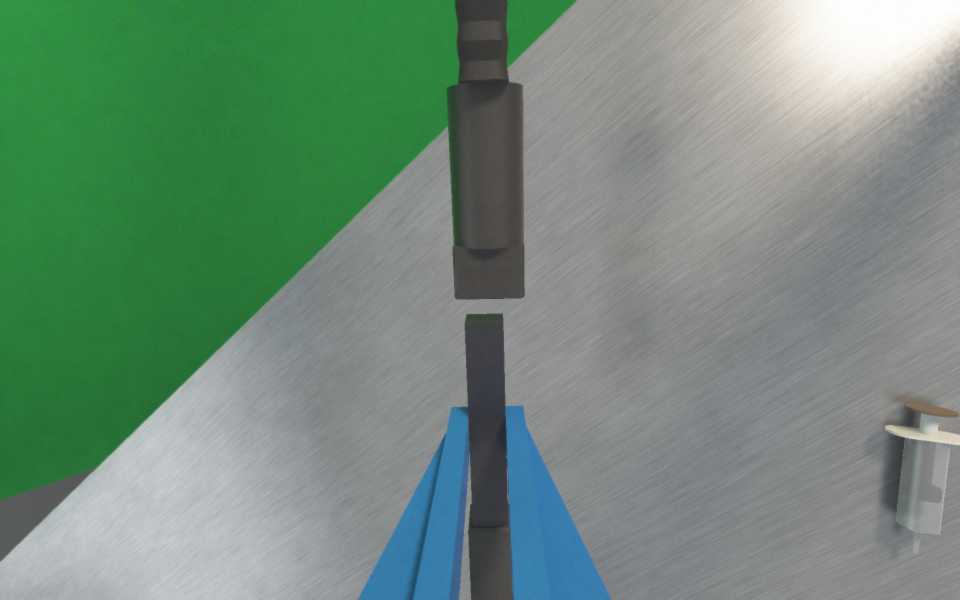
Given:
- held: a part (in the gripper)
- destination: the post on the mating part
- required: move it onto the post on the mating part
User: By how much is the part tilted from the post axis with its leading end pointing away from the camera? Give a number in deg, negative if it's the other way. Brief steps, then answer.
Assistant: If it were straight, the part would be seen about 79° from end-on
It's seen about 75° from end-on
Its tail end leans 79 - 75 = 4° nearer to the camera, so its leading end points further from the camera
Final answer: 4
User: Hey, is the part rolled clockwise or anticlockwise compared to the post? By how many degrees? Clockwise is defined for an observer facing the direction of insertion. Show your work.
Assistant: Across its leading end, its midline runs from x=457, y=290 to x=523, y=289
Matched to the post, that would run from x=457, y=290 to x=523, y=289
So it's rolled about 0°
Final answer: 0°
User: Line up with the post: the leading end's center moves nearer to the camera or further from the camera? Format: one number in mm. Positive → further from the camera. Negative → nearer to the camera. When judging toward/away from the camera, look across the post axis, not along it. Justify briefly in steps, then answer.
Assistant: Leading end at x=490, y=289, post at x=484, y=318
Gap along the axis ≈ 6.9 mm
Pushed straight on, it lands at x=490, y=317
Its miss has a component of 0.5 px further from the camera
Scale that way ≈ 1.0 px/mm
Offset = 0.5 / 1.0 = 0.5 mm
Final answer: -0.5
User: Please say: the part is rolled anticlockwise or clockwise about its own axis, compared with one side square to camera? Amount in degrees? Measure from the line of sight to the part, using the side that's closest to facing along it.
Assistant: Clockwise, 1°
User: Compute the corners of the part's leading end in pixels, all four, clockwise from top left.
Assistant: x=459, y=282, x=521, y=281, x=525, y=298, x=454, y=300
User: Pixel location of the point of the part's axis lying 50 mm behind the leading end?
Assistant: x=484, y=64
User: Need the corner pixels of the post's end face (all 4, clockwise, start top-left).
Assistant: x=466, y=314, x=502, y=313, x=503, y=322, x=464, y=323
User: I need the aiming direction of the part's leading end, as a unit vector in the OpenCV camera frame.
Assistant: [0.03, 0.96, 0.28]
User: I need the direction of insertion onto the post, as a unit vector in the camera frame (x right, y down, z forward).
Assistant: [0.03, 0.98, 0.21]
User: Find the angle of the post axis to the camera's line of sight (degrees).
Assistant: 76°
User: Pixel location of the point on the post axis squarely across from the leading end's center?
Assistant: x=483, y=290
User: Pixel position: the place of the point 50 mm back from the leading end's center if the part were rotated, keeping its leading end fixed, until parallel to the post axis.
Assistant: x=483, y=68
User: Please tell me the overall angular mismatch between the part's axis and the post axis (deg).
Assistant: 4°
